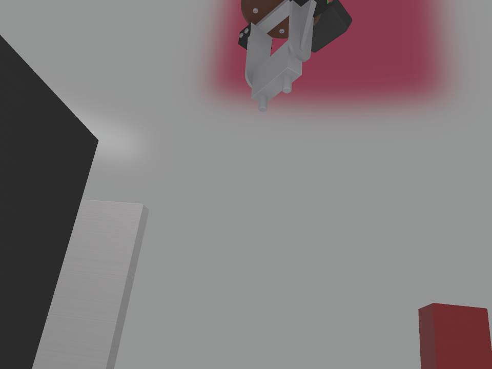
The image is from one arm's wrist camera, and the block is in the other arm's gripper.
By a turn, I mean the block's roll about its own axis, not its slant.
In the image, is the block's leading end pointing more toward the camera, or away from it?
toward
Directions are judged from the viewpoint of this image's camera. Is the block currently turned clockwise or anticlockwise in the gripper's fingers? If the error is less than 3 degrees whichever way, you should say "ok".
anticlockwise
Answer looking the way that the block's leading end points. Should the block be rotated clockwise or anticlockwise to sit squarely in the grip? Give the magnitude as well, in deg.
anticlockwise, 6 degrees
